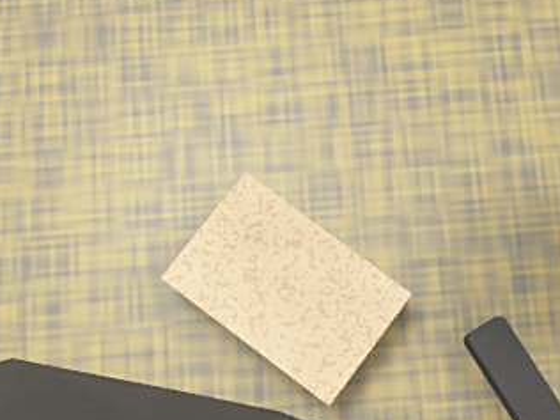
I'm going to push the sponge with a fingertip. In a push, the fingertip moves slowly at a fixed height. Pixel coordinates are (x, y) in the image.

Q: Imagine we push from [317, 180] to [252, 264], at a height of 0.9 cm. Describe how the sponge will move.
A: It slides, and turns counterclockwise by about 35° (seen from above).
